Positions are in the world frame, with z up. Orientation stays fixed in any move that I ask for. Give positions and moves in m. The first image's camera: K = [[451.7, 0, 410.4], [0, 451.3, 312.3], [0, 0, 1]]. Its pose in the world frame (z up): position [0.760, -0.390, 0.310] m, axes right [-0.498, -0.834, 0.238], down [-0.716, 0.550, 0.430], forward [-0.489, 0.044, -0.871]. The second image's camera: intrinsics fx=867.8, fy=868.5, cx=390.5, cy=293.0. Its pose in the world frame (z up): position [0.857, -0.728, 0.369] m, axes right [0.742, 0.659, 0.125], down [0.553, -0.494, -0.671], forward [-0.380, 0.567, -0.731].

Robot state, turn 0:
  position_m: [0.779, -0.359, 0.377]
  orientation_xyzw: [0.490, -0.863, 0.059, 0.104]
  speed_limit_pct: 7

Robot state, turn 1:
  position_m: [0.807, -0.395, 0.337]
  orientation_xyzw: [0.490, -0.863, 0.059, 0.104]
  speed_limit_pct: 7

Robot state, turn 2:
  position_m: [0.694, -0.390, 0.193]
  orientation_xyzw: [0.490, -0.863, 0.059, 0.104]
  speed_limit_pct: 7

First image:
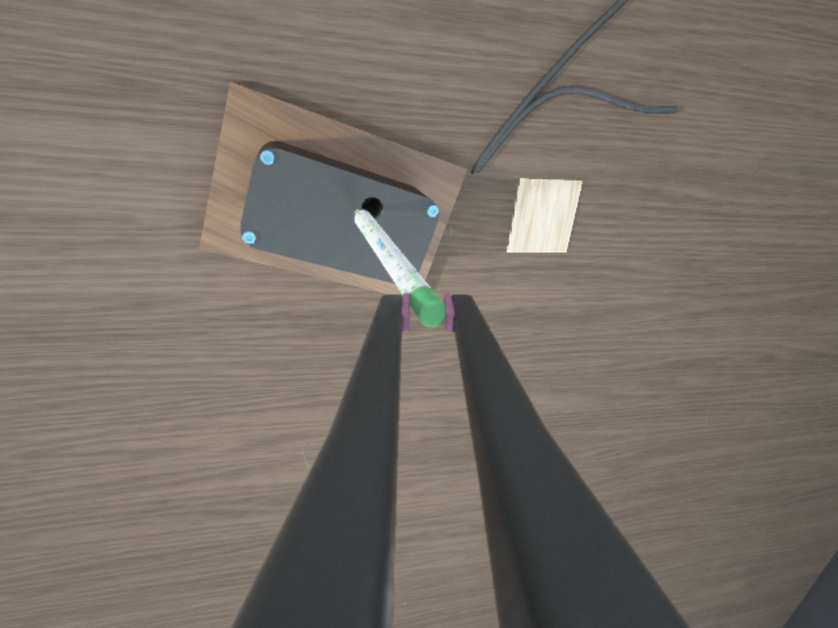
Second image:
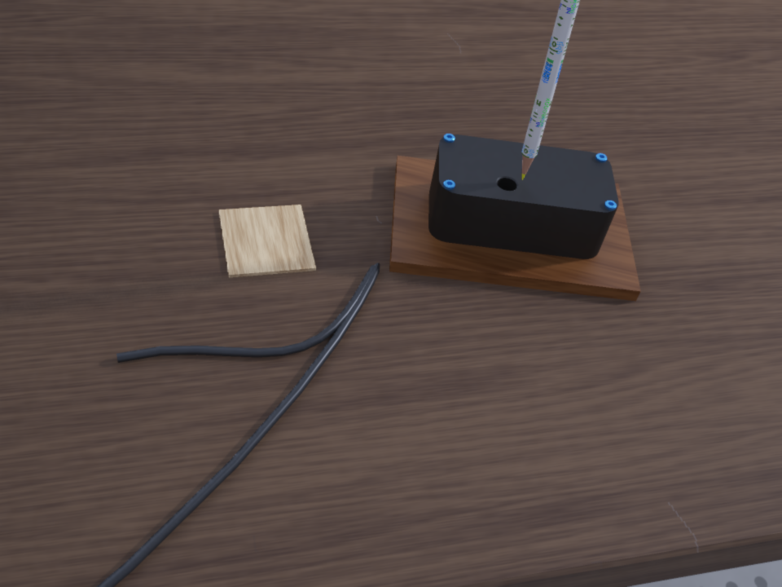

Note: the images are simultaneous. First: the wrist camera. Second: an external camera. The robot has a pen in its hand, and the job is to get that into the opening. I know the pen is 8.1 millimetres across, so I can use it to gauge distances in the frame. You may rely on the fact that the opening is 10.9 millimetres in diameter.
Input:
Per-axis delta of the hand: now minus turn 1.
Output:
[-0.113, 0.005, -0.144]

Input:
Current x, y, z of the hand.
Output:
[0.694, -0.390, 0.193]
